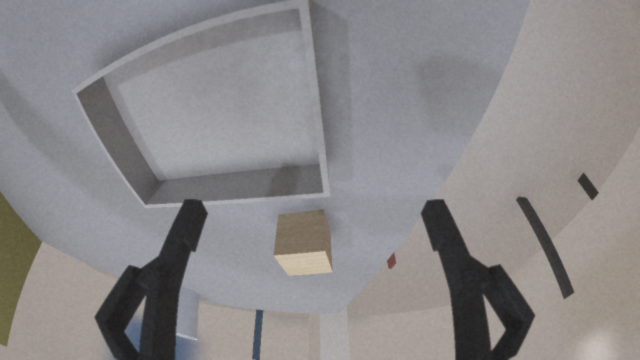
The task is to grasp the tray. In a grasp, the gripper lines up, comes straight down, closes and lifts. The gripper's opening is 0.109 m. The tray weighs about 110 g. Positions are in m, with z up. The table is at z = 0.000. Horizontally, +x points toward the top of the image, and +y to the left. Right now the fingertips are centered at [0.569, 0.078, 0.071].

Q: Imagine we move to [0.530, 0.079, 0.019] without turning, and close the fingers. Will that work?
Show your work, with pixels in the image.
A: Open fingertips: [243, 187] and [386, 187]
Their height above the table: 0.019 m
Way in: a finger hits the tray at [233, 202].
Answer: No

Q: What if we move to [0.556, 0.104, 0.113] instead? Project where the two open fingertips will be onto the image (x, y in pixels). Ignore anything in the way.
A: [151, 287] and [382, 303]

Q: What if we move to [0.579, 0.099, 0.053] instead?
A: [178, 168] and [381, 167]
